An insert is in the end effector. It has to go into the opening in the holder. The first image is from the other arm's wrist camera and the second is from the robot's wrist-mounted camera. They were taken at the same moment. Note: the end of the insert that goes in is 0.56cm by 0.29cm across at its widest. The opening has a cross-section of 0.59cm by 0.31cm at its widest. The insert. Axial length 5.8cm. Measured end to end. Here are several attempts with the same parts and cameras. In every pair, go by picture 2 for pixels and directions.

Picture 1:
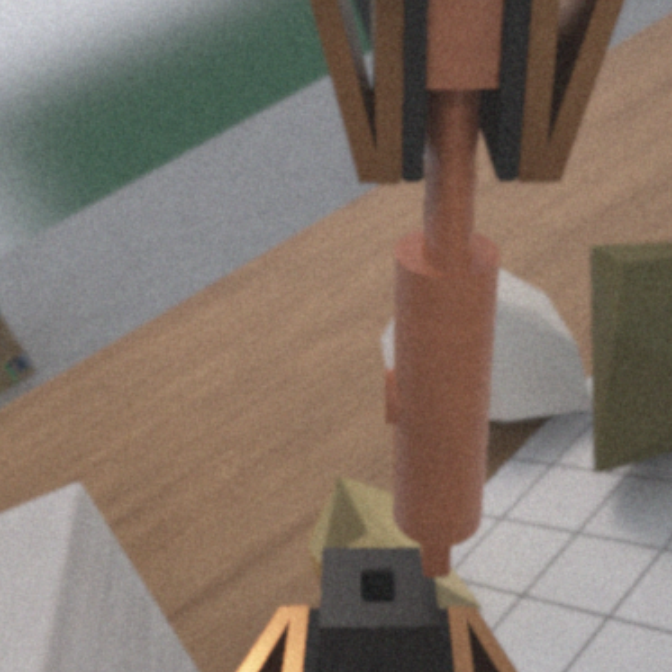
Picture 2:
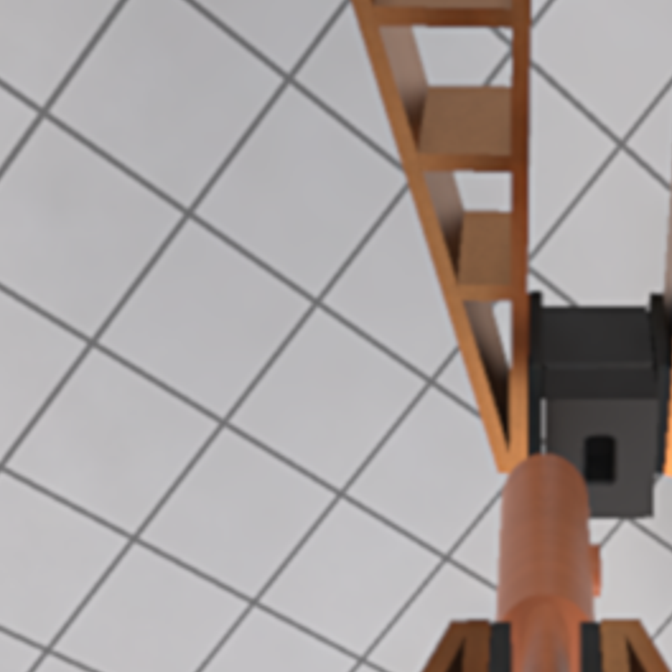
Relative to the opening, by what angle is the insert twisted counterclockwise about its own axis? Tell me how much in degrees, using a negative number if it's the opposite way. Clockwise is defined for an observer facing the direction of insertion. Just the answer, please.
0

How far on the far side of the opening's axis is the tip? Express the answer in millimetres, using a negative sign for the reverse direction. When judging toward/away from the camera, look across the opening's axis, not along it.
0.4

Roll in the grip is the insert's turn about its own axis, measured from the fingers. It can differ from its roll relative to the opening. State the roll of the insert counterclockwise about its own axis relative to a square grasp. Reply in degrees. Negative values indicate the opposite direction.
0
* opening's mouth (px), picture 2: (599, 460)
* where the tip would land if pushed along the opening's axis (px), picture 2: (544, 466)
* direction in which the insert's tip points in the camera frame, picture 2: [0.00, -0.50, 0.86]

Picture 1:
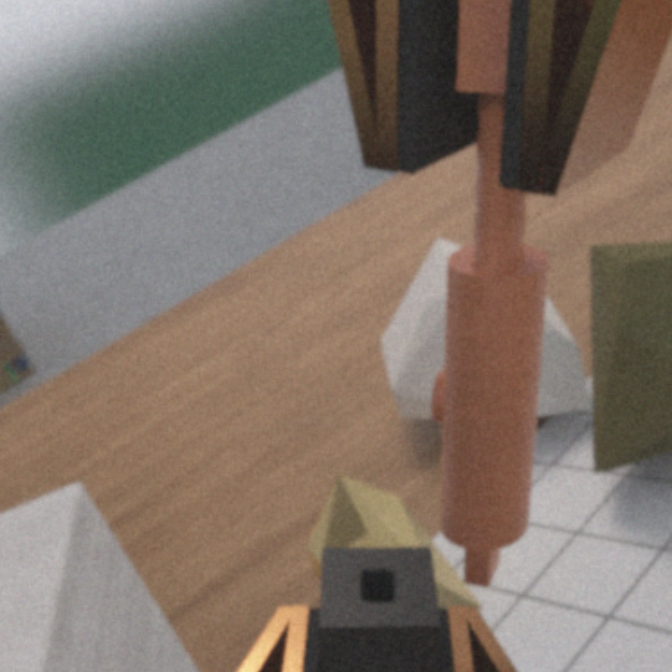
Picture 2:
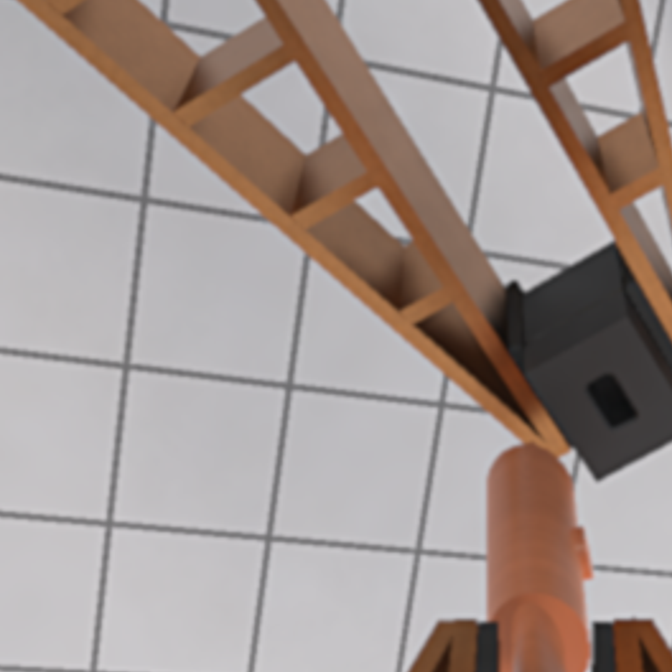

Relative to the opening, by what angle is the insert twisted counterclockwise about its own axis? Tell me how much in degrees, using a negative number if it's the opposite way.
-19

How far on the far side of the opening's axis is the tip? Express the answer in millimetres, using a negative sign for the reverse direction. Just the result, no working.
6.4

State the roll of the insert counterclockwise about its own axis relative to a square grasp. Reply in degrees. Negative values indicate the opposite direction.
12
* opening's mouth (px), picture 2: (611, 402)
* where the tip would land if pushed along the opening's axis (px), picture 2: (528, 464)
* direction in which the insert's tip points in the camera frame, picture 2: [-0.03, -0.53, 0.84]
